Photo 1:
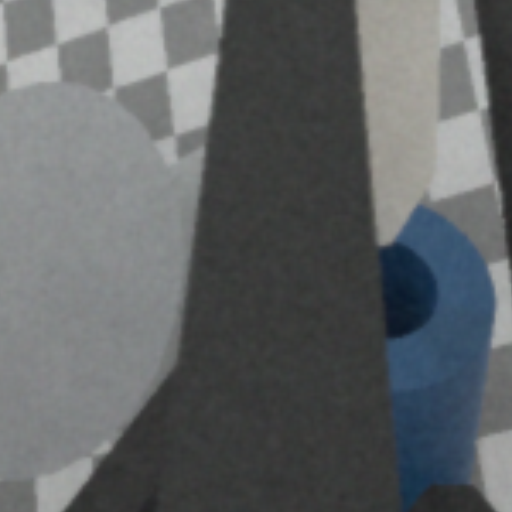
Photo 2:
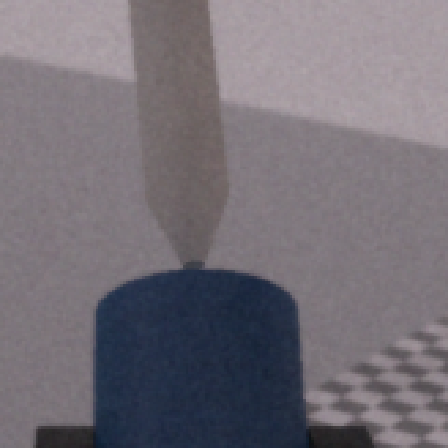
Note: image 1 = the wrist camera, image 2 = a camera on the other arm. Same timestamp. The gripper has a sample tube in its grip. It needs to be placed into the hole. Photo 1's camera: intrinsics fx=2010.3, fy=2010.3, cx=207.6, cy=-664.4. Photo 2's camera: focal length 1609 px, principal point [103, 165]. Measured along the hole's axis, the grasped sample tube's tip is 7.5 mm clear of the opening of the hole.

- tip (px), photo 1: [381, 234]
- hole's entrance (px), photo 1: [375, 286]
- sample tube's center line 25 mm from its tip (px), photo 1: [384, 48]
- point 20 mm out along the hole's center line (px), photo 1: [392, 145]
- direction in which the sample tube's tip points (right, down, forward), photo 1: [0.02, 0.93, 0.37]
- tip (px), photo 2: [194, 265]
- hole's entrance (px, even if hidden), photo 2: [196, 316]
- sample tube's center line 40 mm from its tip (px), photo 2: [169, 10]
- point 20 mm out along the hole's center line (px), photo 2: [191, 182]
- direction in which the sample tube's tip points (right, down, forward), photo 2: [0.06, 0.87, -0.48]
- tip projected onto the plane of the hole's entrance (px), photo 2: [196, 317]
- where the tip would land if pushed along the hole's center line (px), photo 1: [375, 286]
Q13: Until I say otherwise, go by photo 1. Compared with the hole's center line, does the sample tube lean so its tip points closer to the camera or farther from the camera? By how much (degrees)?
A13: 0 degrees
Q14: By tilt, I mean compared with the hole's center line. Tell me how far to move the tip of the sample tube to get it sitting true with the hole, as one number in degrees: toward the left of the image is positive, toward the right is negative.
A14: 5°
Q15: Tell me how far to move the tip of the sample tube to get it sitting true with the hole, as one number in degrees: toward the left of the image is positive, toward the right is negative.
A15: 5°
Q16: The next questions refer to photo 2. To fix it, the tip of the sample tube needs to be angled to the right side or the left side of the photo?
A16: It needs to be angled to the left side.
